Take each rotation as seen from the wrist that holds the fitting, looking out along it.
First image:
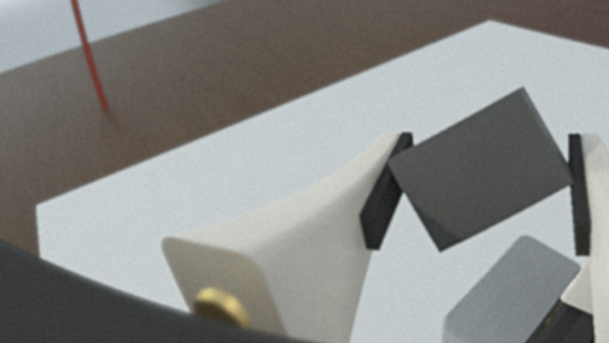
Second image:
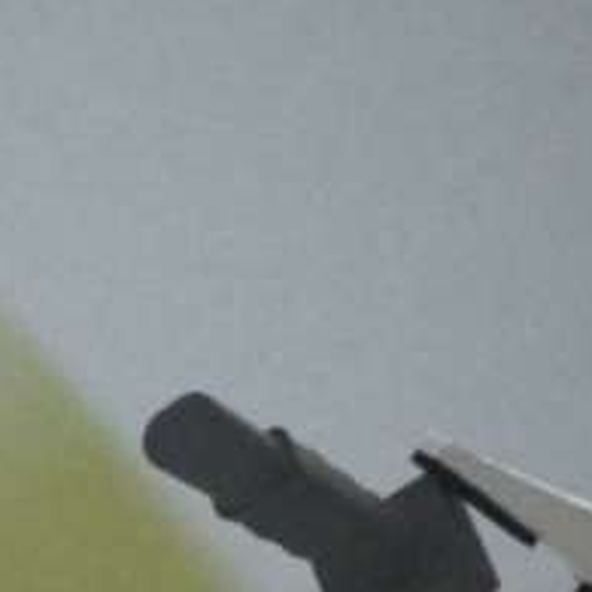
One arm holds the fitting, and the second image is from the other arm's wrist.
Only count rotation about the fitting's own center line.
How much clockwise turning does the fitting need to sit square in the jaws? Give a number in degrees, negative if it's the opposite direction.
29
